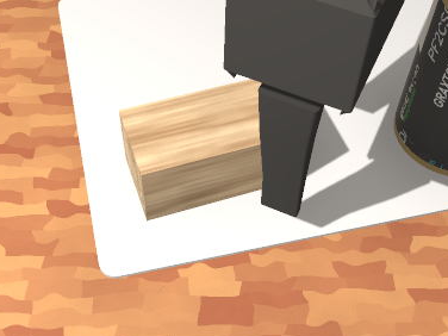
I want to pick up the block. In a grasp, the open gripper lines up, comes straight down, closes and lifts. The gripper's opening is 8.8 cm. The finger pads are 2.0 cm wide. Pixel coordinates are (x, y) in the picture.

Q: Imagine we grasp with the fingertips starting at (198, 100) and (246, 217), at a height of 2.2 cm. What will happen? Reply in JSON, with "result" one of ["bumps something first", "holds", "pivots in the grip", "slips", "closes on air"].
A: {"result": "holds"}
